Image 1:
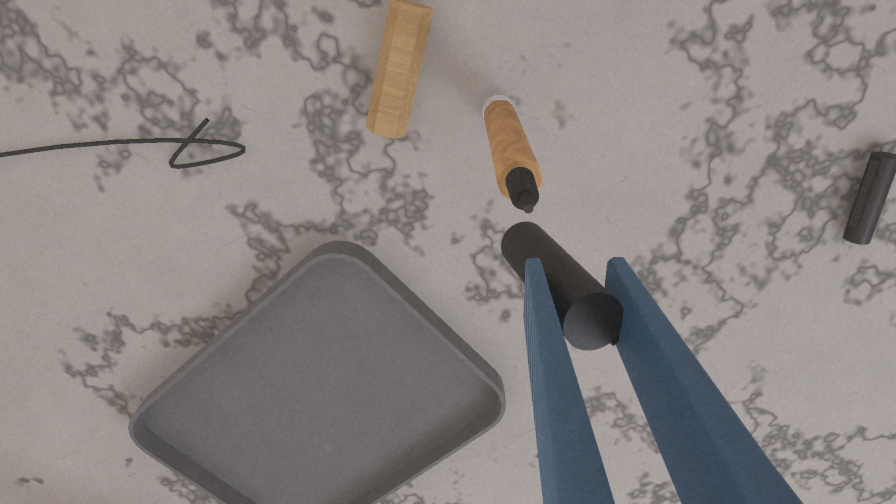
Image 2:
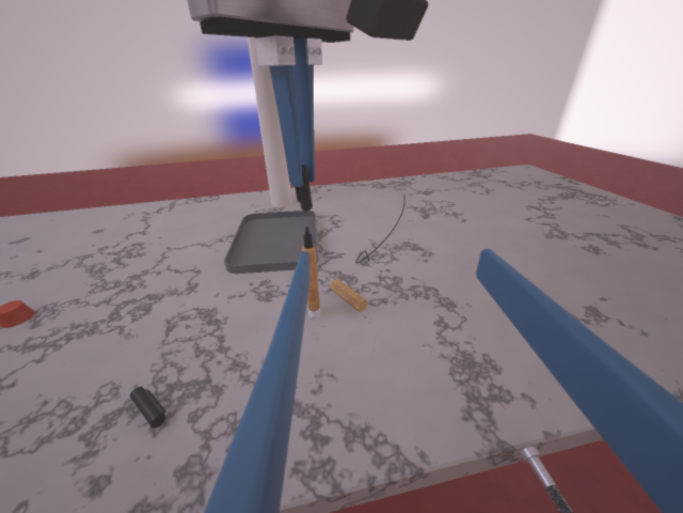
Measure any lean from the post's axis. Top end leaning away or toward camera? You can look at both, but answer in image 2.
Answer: toward
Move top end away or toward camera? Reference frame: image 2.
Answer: away
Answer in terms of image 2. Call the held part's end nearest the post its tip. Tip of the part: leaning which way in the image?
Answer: Right
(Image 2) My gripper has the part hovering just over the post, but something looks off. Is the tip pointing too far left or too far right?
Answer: Too far right.
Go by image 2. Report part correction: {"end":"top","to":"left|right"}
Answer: {"end":"top","to":"right"}
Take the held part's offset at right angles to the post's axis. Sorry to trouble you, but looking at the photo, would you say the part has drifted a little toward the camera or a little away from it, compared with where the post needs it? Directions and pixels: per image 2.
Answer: away
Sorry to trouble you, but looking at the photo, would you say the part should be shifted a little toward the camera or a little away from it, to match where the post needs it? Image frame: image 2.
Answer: toward
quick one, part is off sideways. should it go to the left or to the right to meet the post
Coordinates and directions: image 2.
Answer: to the left
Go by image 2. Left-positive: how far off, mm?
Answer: -1.7 mm
